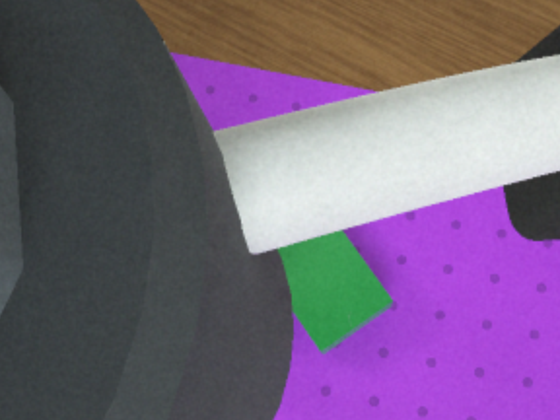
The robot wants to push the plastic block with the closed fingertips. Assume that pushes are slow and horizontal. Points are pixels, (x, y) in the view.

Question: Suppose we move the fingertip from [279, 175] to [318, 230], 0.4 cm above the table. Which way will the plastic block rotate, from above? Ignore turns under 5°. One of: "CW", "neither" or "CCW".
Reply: CW
